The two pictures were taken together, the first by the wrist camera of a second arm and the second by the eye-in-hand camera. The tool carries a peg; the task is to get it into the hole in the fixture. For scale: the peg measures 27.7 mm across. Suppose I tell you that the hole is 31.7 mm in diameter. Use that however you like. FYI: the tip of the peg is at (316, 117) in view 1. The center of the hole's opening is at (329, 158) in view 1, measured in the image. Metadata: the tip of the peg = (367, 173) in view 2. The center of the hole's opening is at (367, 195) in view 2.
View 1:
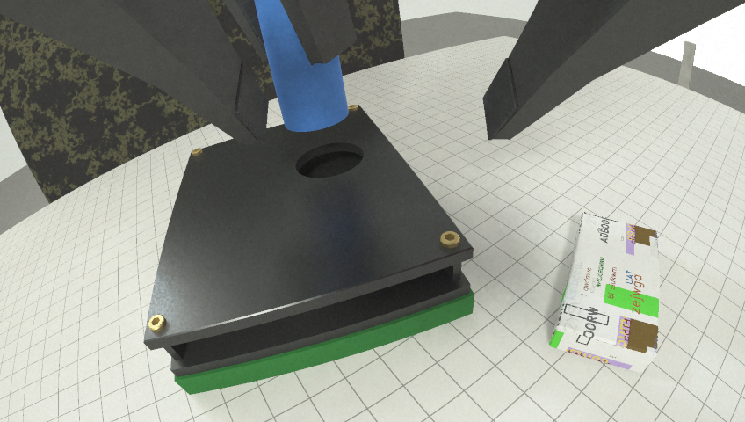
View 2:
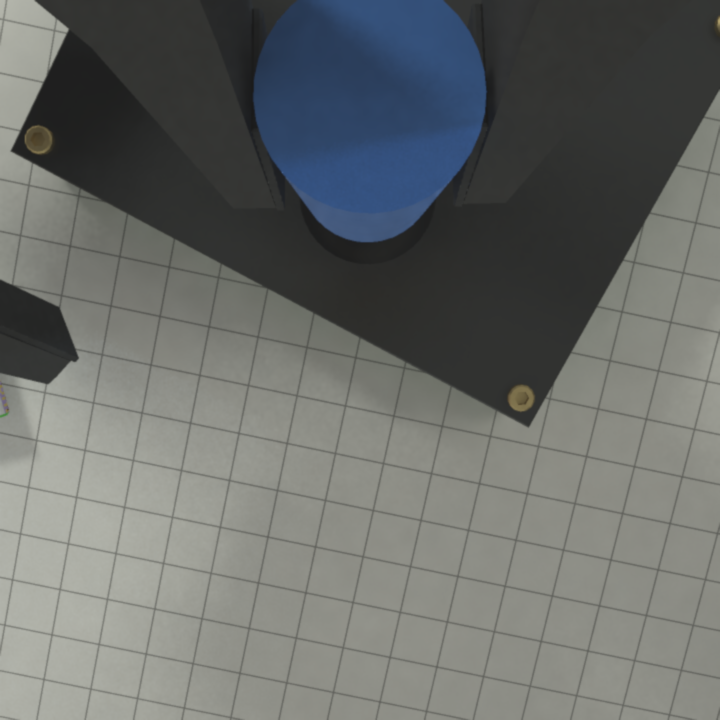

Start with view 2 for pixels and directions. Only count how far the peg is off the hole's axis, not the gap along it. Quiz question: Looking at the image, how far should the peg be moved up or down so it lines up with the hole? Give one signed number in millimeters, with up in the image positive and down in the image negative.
-2.0 mm
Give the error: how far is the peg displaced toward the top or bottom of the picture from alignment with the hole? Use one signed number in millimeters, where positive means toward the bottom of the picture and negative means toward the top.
-2.0 mm
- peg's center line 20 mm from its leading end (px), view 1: (306, 73)
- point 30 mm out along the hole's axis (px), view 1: (315, 97)
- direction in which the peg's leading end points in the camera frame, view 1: [0.13, 0.79, 0.60]
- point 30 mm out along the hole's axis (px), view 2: (368, 177)
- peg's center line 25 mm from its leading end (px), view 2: (368, 152)
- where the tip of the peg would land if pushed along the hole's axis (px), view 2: (367, 186)
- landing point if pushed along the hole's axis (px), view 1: (326, 160)
